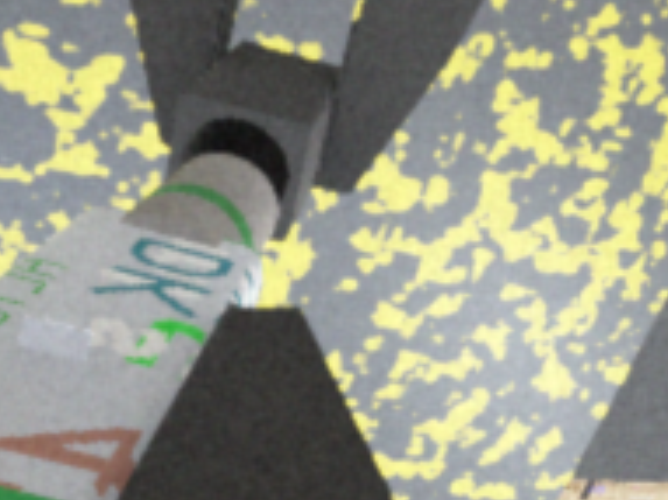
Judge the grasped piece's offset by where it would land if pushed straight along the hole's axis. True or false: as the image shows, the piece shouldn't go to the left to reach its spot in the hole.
False
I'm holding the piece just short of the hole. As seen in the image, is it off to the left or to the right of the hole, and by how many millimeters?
To the right, 1.8 mm
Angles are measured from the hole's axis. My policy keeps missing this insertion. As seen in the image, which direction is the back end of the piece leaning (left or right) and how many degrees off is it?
Right, 2 degrees
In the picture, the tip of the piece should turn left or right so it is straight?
right
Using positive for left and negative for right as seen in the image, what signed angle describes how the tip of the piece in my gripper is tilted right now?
2°
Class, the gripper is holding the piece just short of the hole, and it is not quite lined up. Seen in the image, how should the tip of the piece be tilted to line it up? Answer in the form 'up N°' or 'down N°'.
up 7°
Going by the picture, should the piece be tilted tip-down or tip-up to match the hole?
tip-up
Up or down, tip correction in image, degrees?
Up 7°
